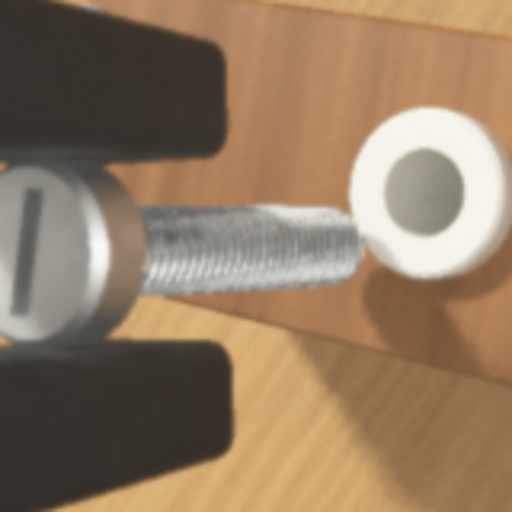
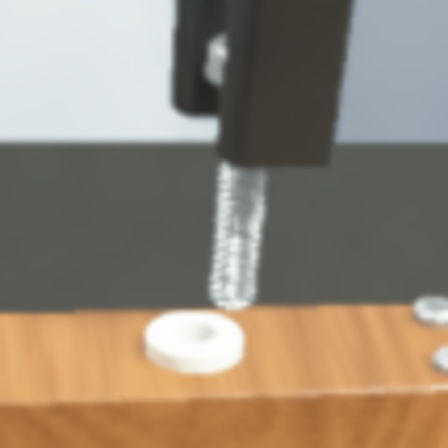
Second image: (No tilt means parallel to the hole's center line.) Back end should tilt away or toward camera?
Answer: toward
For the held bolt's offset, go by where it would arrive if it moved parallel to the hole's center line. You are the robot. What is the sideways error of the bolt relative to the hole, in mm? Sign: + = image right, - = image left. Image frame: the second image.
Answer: +5.0 mm
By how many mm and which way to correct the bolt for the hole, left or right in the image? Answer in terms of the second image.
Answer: 5.0 mm left
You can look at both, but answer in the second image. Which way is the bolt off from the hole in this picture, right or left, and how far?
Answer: Right, 5.0 mm
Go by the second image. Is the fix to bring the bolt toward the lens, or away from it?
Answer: Toward the lens, 6.0 mm.
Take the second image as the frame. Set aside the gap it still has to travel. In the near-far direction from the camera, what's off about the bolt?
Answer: It's too far from the camera.
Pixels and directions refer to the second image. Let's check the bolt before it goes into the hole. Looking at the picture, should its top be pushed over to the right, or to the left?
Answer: Left
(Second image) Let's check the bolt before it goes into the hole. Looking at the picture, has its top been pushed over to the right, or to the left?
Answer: Right
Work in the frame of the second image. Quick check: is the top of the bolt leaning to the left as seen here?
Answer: No.
